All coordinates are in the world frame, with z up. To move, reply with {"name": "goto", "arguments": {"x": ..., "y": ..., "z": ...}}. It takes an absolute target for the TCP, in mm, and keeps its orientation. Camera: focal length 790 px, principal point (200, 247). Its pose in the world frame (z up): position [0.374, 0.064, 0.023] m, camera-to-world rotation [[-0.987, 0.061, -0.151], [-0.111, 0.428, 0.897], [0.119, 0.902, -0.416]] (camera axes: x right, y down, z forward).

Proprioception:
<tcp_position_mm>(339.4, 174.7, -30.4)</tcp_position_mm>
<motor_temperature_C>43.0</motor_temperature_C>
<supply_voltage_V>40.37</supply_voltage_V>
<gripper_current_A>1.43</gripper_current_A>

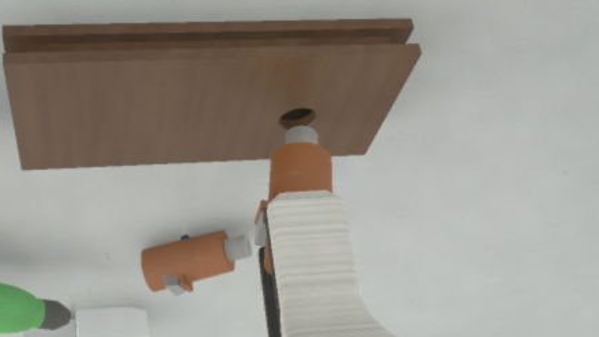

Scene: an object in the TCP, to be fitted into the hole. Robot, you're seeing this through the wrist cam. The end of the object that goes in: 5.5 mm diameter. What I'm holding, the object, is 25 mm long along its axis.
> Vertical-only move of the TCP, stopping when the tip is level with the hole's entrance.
{"name": "goto", "arguments": {"x": 339.4, "y": 174.7, "z": -33.9}}
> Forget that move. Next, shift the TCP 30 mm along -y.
{"name": "goto", "arguments": {"x": 339.4, "y": 144.7, "z": -30.4}}
